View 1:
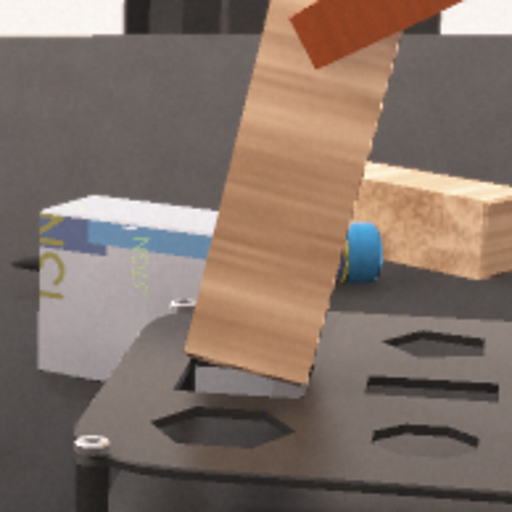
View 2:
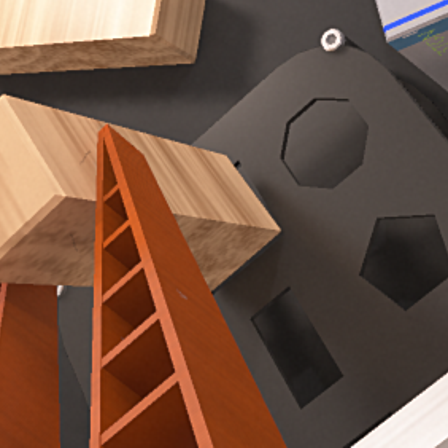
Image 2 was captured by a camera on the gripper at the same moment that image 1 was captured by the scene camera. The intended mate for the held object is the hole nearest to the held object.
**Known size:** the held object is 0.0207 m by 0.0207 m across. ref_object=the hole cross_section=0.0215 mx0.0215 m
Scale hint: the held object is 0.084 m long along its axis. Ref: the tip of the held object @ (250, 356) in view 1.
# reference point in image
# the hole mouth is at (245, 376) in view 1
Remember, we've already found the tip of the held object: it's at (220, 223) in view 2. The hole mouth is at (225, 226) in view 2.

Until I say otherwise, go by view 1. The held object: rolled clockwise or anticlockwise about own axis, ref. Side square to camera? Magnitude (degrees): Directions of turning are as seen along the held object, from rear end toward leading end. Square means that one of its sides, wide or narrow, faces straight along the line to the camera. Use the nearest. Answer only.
2.4 degrees clockwise
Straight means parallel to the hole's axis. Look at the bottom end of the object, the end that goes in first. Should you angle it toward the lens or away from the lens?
toward
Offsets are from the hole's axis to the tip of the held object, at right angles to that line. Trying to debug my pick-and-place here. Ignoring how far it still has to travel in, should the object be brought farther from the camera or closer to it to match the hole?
Closer
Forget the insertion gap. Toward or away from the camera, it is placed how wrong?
Too far away from the camera
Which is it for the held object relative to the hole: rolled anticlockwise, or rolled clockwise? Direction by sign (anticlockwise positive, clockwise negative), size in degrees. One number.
+0.6
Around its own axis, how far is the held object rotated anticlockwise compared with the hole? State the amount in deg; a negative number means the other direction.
+0.6
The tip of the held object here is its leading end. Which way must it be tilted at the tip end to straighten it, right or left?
right
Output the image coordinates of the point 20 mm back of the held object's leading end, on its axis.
(279, 244)
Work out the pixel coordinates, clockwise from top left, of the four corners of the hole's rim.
(192, 356), (315, 364), (303, 398), (172, 390)
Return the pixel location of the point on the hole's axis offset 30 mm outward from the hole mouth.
(251, 202)
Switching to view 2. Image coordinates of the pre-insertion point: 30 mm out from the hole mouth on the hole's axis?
(145, 191)
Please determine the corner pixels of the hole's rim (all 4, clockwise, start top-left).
(170, 219), (238, 159), (284, 234), (211, 295)
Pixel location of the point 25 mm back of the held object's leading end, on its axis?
(166, 214)
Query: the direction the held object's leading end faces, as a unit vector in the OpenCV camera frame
[0.54, 0.22, 0.81]
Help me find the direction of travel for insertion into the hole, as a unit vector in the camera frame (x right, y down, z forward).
[0.63, 0.37, 0.68]
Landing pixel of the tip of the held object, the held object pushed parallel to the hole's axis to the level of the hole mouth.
(228, 226)
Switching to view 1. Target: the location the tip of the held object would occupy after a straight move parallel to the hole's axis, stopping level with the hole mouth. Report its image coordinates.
(249, 376)
